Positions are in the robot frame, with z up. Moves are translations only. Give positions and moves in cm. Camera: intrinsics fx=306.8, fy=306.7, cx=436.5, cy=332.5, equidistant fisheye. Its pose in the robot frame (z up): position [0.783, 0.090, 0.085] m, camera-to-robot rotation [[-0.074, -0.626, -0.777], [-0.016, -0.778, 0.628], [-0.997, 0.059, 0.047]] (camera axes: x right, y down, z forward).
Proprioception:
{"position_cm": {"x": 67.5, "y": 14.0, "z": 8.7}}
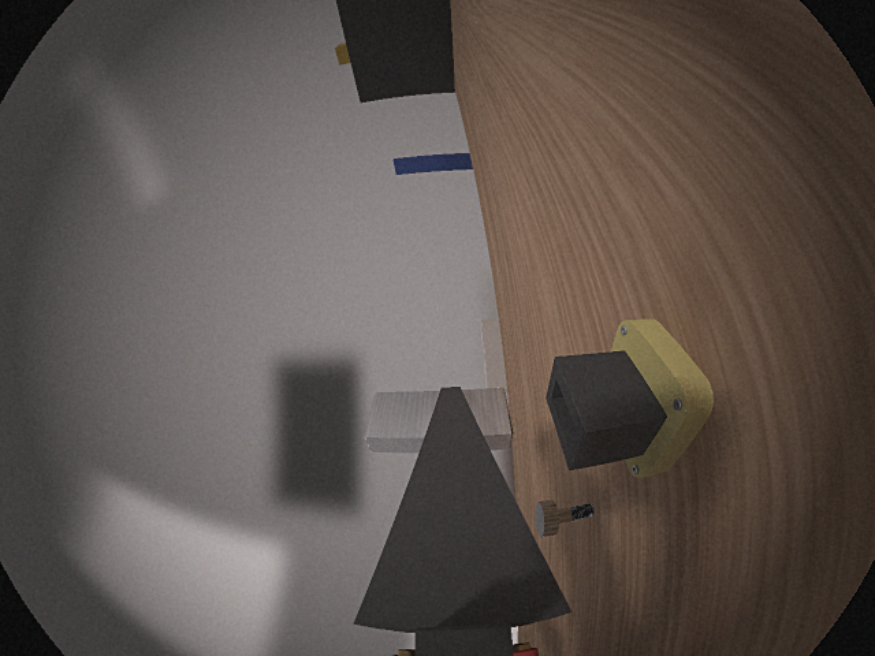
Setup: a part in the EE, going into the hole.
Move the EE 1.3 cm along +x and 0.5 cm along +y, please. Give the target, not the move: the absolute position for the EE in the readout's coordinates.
{"x": 68.8, "y": 14.5, "z": 8.7}
